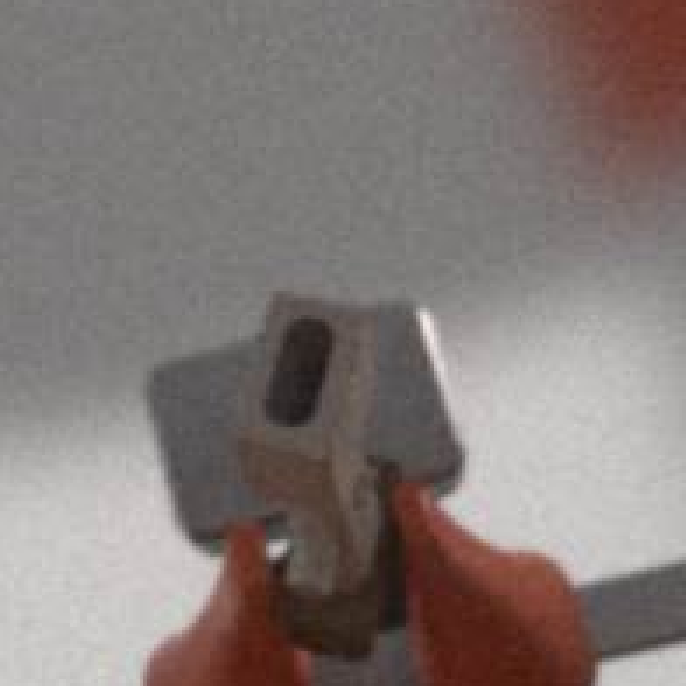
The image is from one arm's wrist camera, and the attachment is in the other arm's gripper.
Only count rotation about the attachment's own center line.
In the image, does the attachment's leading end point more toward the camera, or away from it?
Toward
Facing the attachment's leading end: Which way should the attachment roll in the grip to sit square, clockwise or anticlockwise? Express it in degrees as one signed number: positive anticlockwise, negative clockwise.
28
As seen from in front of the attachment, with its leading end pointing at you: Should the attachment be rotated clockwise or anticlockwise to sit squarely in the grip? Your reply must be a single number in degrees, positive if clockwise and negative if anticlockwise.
-28
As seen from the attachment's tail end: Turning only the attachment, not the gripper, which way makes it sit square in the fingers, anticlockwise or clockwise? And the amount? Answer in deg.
28° clockwise
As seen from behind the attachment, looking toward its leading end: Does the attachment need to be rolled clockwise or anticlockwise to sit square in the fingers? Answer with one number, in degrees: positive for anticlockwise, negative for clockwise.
-28
